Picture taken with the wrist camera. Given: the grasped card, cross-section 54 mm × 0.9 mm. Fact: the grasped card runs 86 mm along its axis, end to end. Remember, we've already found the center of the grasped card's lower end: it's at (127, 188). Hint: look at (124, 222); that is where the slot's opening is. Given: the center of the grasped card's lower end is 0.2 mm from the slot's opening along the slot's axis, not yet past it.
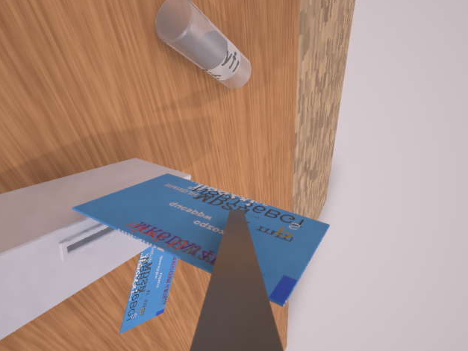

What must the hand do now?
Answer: Shift the grasped card 15 mm toward the bottom of the picture and 8 mm to the far side. Then slide it straight in.
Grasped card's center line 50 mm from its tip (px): (220, 222)
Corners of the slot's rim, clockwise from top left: (67, 247), (165, 200), (164, 205), (68, 253)
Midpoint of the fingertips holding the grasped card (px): (236, 224)
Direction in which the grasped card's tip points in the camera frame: [-0.87, -0.26, 0.42]
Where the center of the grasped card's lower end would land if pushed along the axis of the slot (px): (127, 188)
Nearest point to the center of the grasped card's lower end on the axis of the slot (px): (124, 222)
